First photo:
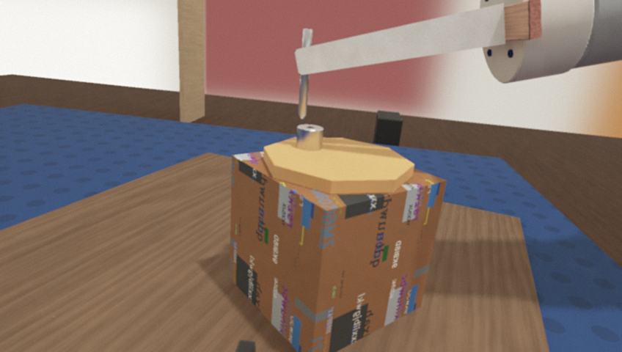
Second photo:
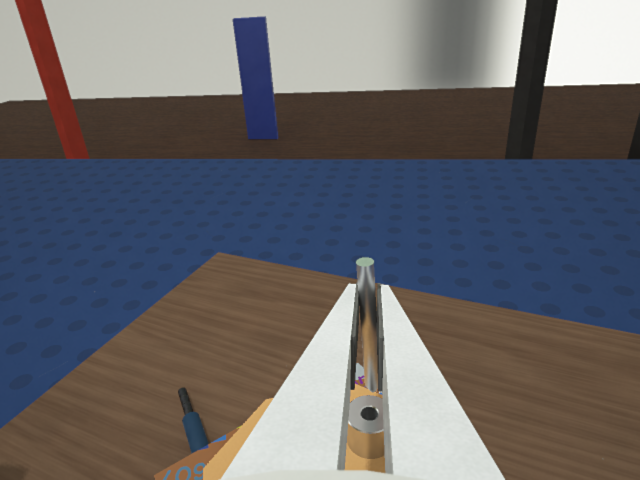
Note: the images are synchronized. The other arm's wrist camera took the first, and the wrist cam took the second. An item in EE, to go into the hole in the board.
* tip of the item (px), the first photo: (302, 118)
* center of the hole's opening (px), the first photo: (310, 127)
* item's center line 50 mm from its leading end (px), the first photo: (307, 41)
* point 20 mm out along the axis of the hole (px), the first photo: (312, 97)
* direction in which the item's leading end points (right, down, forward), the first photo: [-0.07, 0.93, 0.37]
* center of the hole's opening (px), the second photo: (369, 412)
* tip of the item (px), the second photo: (372, 390)
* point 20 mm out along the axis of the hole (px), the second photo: (369, 373)
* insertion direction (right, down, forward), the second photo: [0.06, 0.88, 0.47]
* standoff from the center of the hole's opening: 5 mm
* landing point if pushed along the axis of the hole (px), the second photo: (372, 399)
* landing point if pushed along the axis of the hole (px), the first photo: (301, 126)
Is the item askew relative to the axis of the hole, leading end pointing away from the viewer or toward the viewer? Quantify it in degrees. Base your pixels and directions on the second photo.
0°
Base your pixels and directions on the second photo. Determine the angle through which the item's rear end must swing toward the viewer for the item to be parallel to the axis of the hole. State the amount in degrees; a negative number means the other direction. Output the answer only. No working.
0
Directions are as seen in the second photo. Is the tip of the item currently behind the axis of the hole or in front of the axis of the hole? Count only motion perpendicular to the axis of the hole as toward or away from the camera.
behind
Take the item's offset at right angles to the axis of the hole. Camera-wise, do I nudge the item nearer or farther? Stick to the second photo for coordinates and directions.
nearer
